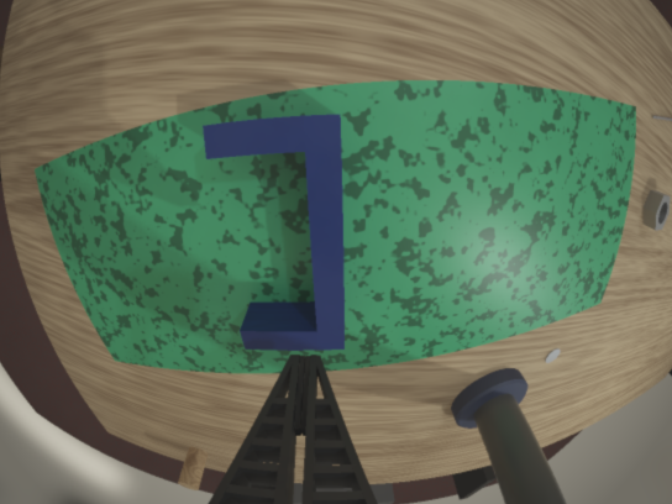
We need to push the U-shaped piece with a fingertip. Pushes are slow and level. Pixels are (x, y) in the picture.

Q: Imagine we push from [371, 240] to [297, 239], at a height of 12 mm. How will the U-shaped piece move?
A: It slides along with almost no turn.
